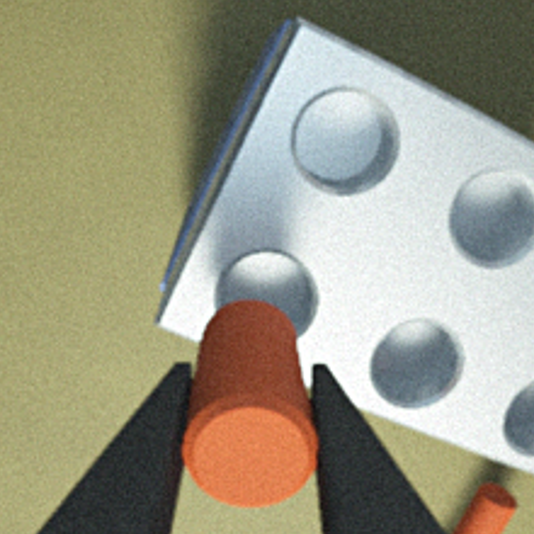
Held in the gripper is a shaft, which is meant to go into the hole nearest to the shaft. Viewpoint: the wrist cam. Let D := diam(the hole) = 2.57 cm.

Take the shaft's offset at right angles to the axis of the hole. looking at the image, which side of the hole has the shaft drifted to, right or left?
left
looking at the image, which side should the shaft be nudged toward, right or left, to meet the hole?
right
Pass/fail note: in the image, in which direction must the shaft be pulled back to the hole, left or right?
Right
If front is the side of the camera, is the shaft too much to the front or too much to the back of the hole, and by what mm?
Too much to the back, 5.7 mm.
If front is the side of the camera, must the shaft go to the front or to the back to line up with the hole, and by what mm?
To the front, 5.7 mm.
